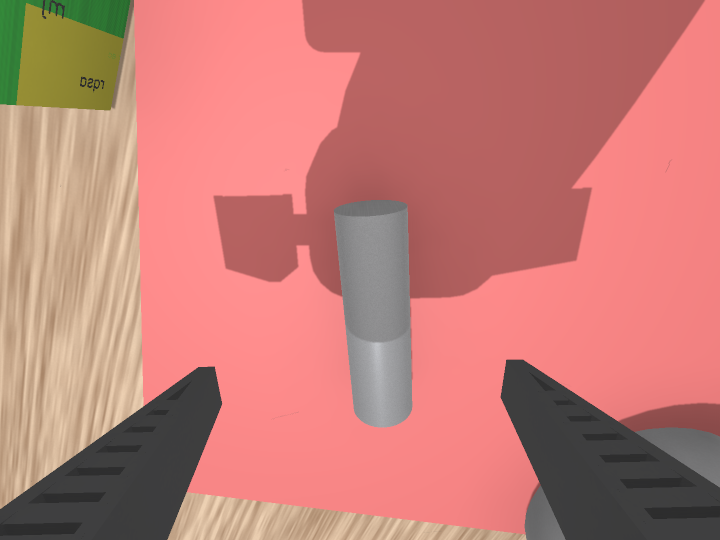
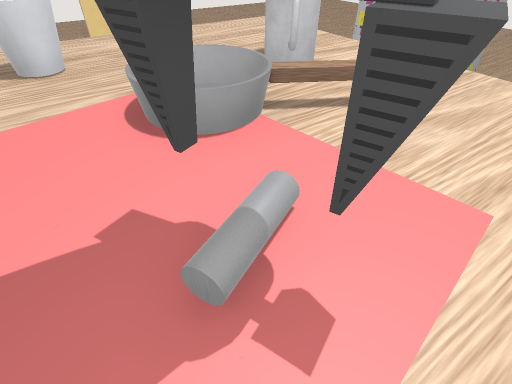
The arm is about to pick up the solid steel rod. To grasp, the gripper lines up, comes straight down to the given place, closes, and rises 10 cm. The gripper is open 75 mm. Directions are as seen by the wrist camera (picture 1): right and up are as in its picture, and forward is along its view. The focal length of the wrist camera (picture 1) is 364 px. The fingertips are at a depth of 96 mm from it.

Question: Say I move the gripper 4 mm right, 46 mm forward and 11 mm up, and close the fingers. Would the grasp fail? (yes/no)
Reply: no

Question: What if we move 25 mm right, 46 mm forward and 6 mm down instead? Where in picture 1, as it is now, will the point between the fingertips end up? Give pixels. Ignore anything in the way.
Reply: (424, 359)

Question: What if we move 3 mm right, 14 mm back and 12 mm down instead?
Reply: (374, 456)

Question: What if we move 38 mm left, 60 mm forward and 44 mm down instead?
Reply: (271, 441)

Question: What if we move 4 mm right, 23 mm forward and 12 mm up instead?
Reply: (374, 324)

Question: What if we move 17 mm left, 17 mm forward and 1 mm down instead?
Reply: (306, 367)

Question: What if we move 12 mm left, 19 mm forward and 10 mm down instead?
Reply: (323, 394)

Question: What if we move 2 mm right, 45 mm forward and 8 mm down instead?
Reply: (366, 366)
